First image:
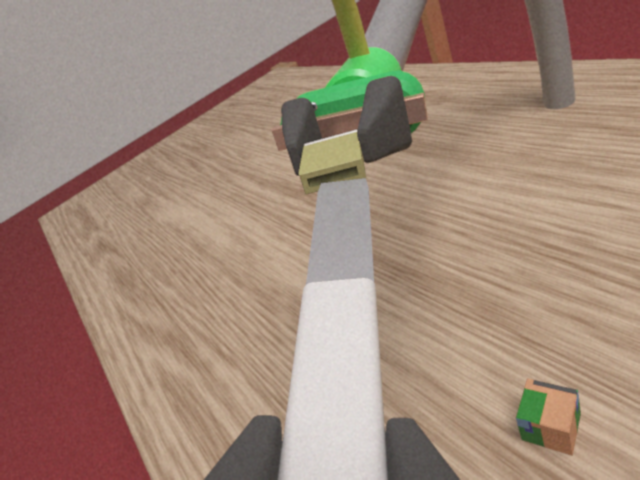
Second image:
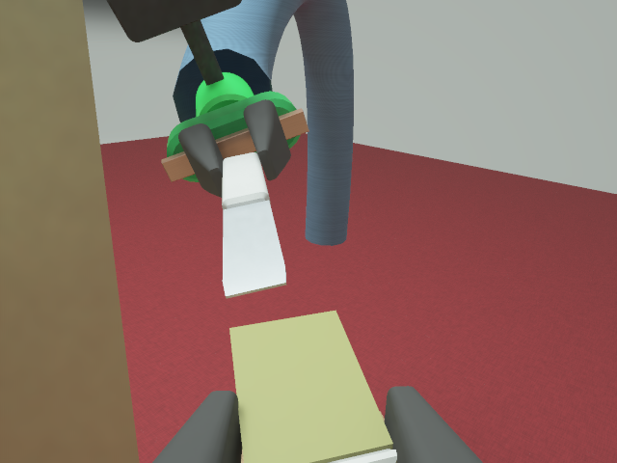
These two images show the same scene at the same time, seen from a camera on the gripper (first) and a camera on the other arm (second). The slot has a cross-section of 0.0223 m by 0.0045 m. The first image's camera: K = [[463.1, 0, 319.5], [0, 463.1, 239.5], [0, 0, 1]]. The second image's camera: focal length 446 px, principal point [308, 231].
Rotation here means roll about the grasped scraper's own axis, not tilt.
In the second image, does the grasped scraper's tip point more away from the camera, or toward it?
toward
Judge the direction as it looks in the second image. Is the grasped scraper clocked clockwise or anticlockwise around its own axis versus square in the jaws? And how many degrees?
clockwise, 8 degrees
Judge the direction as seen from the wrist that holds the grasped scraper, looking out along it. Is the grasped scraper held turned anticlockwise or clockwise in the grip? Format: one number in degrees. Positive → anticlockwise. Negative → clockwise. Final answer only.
8
